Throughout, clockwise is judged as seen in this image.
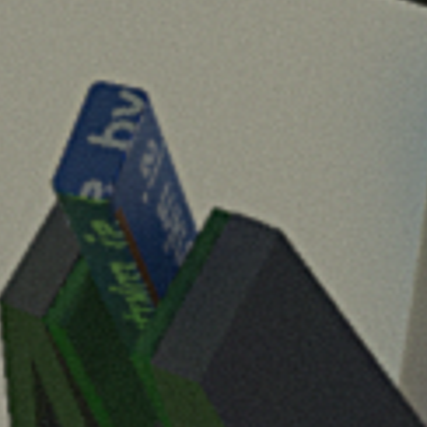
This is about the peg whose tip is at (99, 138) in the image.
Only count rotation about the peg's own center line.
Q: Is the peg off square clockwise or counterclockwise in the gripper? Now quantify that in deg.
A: 9.2° counterclockwise
